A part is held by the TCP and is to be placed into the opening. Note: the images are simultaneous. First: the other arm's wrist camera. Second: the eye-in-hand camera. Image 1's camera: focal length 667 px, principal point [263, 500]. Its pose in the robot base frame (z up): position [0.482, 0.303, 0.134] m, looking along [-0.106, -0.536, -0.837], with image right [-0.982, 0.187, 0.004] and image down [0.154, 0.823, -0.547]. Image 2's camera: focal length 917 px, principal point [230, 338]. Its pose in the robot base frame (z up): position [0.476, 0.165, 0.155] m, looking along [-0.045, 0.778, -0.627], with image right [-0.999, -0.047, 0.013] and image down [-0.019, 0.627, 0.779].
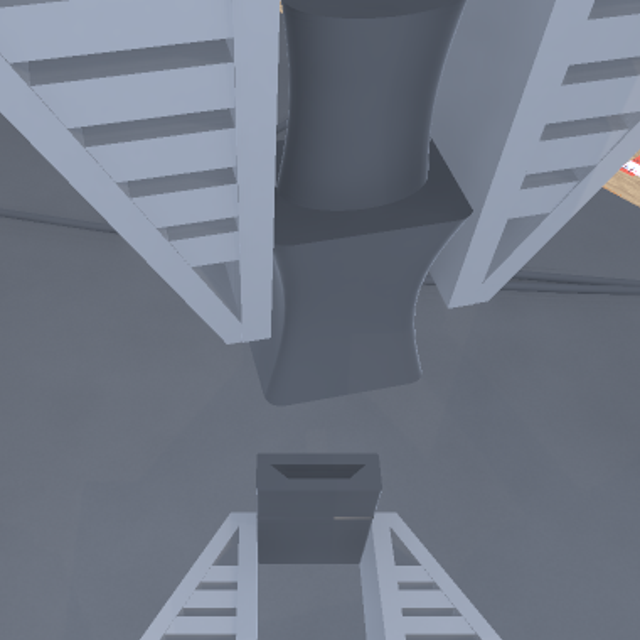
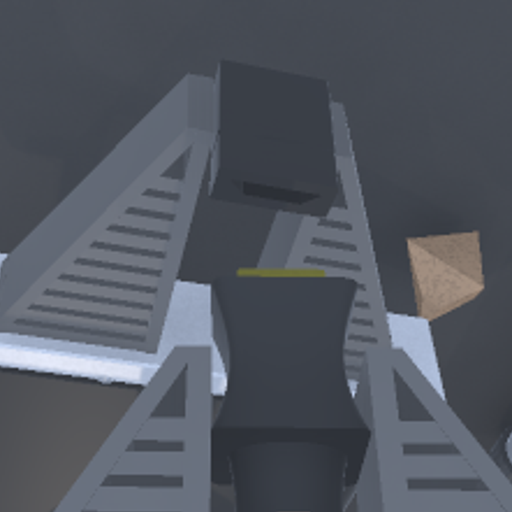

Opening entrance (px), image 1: [318, 471]
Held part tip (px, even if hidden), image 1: [326, 383]
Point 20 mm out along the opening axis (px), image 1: [331, 373]
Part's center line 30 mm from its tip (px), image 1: [357, 139]
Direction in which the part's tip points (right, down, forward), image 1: [0.00, 0.49, 0.87]
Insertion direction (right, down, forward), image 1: [0.00, 0.51, 0.86]
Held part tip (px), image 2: [280, 272]
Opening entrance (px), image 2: [274, 193]
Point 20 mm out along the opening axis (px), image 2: [278, 306]
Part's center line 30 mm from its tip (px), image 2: [288, 487]
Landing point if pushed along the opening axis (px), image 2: [277, 183]
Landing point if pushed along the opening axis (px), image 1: [317, 459]
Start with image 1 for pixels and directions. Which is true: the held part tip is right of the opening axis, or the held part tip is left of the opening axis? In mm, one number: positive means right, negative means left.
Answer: -0.4
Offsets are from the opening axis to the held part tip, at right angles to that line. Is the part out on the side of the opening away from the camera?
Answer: Yes
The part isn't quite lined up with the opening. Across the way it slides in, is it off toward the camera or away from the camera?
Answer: away
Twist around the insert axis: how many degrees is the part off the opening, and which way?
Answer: 13°, counterclockwise
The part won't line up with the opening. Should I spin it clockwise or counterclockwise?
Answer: Spin it 13° clockwise.
